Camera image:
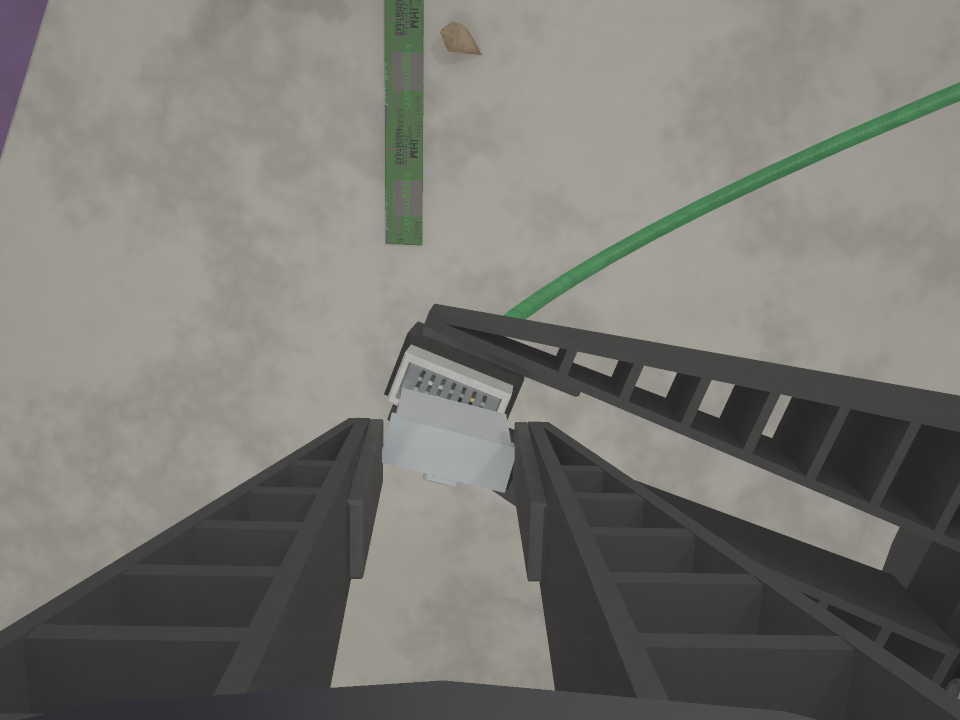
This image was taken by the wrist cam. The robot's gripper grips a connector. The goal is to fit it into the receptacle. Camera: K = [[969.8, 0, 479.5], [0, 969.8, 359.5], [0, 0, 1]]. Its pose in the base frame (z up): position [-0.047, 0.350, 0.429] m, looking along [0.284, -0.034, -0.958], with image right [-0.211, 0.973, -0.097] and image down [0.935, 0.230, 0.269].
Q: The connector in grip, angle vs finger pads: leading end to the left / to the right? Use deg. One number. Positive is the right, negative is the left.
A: 0
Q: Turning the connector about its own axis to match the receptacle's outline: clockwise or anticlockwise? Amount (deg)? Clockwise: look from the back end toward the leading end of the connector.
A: clockwise, 6 deg
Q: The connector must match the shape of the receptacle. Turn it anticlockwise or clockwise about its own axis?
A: clockwise
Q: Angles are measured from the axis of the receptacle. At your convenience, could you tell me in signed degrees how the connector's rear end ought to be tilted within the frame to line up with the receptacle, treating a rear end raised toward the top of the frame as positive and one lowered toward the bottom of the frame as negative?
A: +3°
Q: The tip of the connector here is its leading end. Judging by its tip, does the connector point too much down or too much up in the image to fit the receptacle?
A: up
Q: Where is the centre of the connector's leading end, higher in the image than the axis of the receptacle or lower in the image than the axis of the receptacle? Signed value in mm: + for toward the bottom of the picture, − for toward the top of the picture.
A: -0.3
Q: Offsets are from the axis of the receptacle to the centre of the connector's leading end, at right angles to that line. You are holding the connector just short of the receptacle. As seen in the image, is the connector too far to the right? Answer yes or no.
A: Yes
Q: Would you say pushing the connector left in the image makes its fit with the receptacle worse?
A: No
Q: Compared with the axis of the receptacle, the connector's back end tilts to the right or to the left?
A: right
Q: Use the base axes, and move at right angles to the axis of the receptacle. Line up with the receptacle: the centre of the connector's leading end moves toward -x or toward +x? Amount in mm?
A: +x, 0.7 mm
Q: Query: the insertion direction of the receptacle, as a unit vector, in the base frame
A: [0.09, -0.01, -1.00]
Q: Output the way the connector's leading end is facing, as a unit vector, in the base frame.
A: [0.06, -0.11, -0.99]
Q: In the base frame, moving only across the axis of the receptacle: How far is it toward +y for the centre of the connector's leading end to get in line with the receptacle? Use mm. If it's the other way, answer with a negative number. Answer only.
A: -1.6
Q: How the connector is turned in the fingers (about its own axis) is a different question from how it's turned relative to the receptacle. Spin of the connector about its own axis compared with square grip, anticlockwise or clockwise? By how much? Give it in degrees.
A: clockwise, 13 deg
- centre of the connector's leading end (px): (449, 419)
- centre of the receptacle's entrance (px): (448, 398)
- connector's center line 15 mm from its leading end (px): (448, 449)
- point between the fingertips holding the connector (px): (448, 451)
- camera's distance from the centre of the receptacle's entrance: 17.0 cm
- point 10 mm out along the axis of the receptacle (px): (442, 412)
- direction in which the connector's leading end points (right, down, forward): [-0.02, -0.23, 0.97]
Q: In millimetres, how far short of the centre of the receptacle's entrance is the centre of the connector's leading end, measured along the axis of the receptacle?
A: Hard to tell from nearly end-on: roughly 0 to 18 mm. A side view would help.
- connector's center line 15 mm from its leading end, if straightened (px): (438, 445)
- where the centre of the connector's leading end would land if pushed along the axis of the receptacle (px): (458, 397)
